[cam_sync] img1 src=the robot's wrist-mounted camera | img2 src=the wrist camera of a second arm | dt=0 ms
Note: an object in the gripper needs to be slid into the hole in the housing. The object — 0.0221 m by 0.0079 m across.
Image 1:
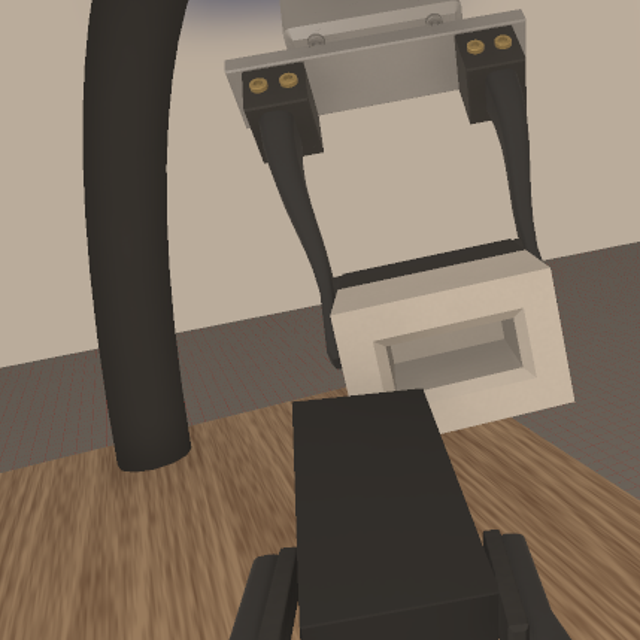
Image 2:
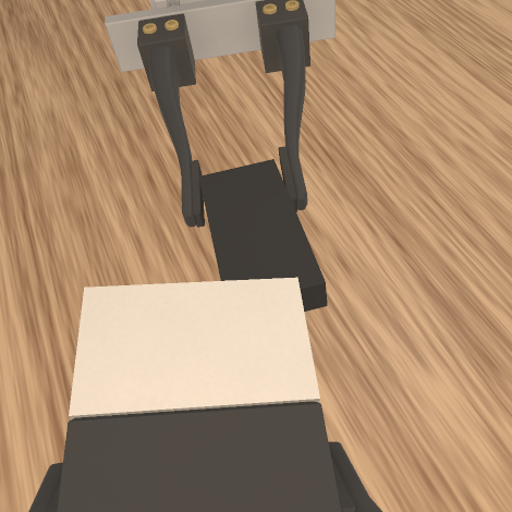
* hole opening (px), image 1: [456, 359]
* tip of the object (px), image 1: [359, 415]
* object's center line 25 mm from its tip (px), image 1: [376, 500]
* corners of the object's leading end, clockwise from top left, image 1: [291, 401], [422, 387], [422, 428], [294, 443]
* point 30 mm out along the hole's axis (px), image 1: [477, 417]
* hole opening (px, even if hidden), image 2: [194, 318]
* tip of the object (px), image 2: [278, 306]
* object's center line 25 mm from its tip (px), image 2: [256, 235]
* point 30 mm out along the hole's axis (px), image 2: [190, 211]
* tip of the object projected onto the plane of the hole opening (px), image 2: [281, 324]
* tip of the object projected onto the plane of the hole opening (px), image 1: [360, 406]
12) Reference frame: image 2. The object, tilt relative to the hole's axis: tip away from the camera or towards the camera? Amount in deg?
towards, 10 deg
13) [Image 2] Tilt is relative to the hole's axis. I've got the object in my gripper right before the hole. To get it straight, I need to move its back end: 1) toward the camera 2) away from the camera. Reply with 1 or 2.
1
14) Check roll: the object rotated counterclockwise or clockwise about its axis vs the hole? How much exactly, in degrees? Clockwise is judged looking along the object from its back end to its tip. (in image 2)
clockwise, 10 deg
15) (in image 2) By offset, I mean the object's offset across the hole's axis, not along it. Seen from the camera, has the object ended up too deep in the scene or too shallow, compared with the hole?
Too deep
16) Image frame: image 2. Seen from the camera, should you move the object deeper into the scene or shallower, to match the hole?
Shallower
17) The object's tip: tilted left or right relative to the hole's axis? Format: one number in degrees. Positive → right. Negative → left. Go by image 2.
+6
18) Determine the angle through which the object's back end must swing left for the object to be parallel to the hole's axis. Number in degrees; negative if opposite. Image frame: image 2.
-6
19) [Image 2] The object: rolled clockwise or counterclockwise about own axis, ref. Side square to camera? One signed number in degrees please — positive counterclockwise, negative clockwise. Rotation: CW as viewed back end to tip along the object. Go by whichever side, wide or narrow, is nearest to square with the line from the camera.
+5
